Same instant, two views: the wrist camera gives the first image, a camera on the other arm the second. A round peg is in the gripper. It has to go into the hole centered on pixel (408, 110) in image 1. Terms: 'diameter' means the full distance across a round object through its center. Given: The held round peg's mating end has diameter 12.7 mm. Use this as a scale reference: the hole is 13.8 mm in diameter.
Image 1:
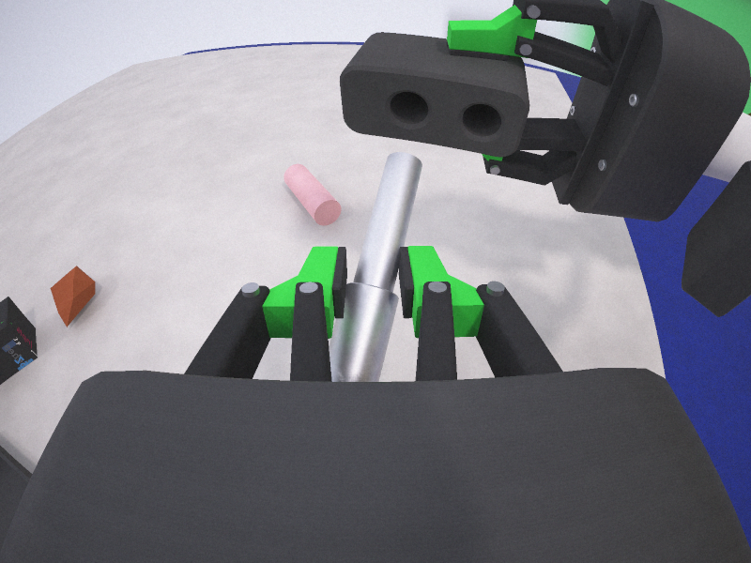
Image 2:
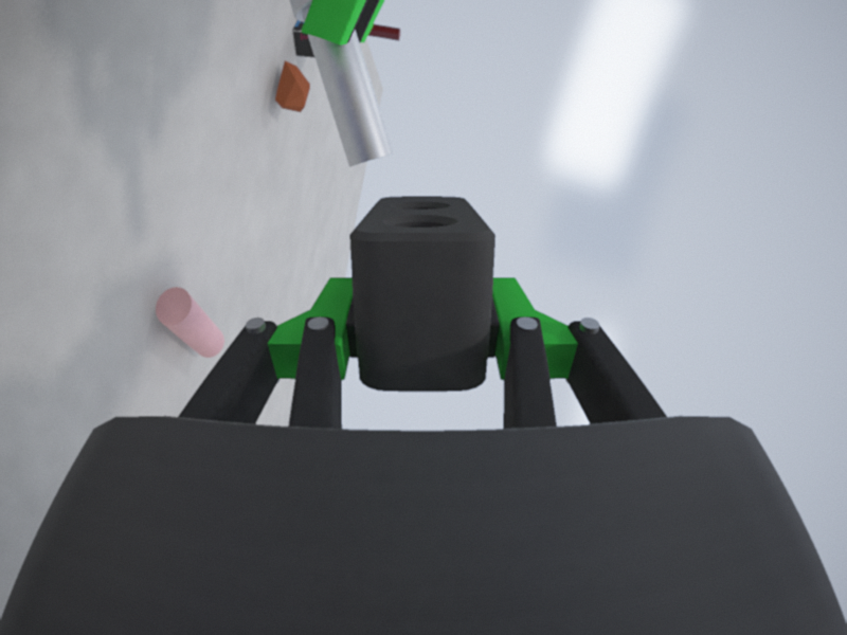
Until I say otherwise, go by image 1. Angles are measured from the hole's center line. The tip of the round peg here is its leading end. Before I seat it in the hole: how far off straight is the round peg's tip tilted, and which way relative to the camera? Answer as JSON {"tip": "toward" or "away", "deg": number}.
{"tip": "toward", "deg": 16}

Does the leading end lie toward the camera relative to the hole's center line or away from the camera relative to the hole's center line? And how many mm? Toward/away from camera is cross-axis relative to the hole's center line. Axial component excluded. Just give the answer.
Away, 12.8 mm

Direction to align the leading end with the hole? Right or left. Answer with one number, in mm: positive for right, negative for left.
-4.8

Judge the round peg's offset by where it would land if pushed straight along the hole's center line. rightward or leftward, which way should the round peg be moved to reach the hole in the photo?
leftward
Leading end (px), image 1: (404, 162)
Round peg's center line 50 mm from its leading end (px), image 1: (370, 299)
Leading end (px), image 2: (371, 160)
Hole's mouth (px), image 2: (420, 205)
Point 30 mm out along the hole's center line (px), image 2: (420, 100)
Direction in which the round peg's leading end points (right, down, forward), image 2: [0.28, 0.88, 0.38]
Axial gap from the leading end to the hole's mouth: 13.2 mm
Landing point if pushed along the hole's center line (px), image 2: (372, 206)
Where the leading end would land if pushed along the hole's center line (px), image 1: (411, 140)

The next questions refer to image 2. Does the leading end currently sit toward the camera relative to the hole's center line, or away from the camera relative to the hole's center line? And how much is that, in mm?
Toward, 0.9 mm

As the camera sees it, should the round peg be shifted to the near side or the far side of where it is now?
the far side
